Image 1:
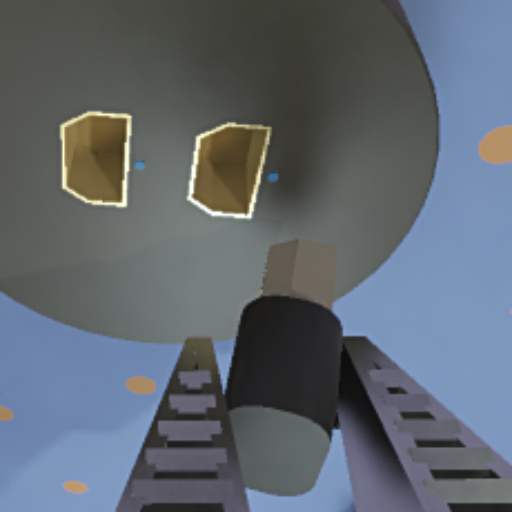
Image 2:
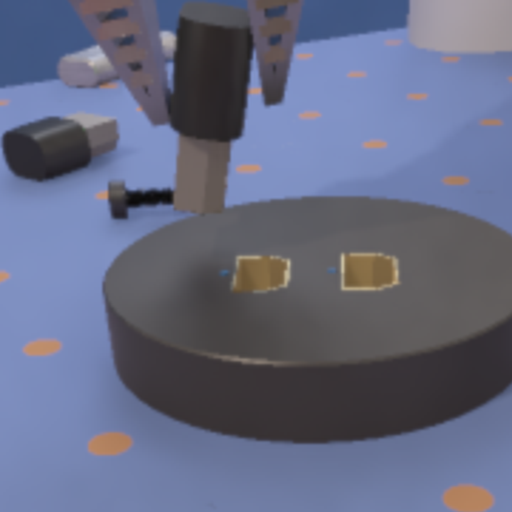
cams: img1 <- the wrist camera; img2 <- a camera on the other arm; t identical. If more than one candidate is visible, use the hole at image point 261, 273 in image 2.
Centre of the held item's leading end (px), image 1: (294, 278)
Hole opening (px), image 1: (226, 171)
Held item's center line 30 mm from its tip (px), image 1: (275, 412)
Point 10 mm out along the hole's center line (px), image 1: (227, 207)
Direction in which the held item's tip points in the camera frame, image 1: [0.31, -0.66, 0.68]
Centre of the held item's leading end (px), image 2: (200, 199)
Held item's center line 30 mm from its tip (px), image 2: (214, 54)
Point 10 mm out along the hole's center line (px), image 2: (259, 229)
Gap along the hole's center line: 12.6 mm
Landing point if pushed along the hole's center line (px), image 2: (205, 253)
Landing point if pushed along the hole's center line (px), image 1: (289, 231)
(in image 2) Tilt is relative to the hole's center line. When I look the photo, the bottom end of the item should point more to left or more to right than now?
right
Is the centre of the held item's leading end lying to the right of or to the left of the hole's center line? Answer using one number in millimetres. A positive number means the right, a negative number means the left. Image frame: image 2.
-12.9
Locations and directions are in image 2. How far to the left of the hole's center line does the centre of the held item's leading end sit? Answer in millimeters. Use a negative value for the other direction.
12.9
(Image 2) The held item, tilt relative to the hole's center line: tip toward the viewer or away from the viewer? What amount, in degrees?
Away, 1°
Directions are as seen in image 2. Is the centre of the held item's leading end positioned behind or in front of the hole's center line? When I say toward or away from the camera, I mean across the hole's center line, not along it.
Behind
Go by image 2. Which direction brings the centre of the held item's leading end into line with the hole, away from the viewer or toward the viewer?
Toward
